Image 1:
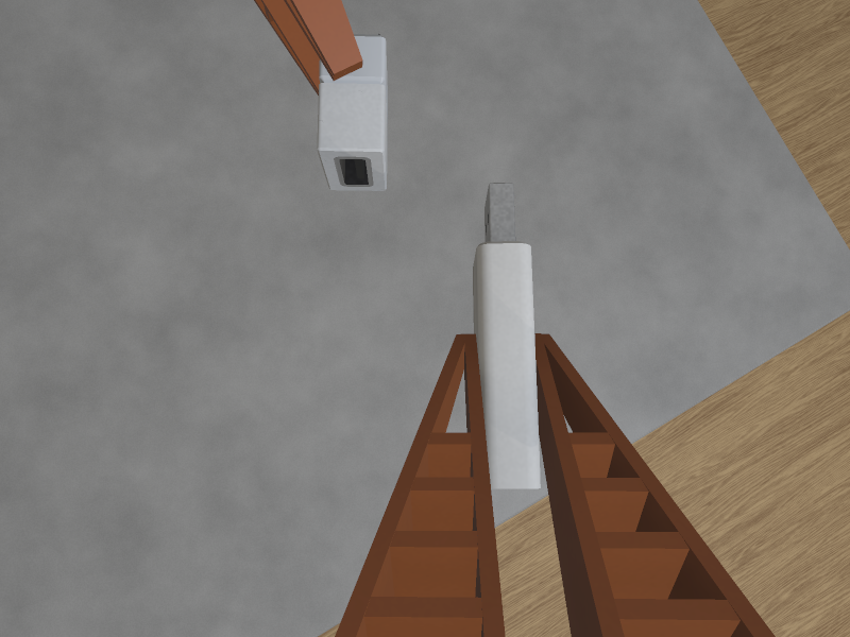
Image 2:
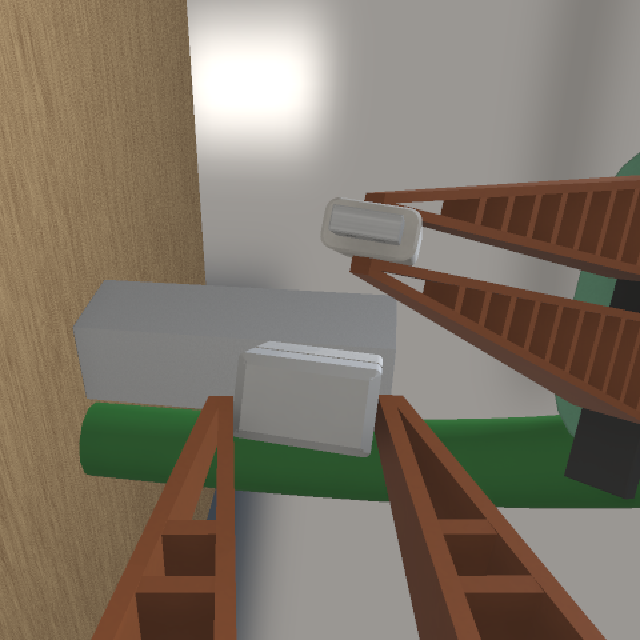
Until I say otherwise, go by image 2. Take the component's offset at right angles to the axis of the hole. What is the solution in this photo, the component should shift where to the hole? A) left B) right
A
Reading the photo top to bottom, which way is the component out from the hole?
Toward the top
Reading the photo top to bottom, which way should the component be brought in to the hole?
Toward the bottom
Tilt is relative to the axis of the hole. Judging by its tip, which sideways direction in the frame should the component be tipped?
Right
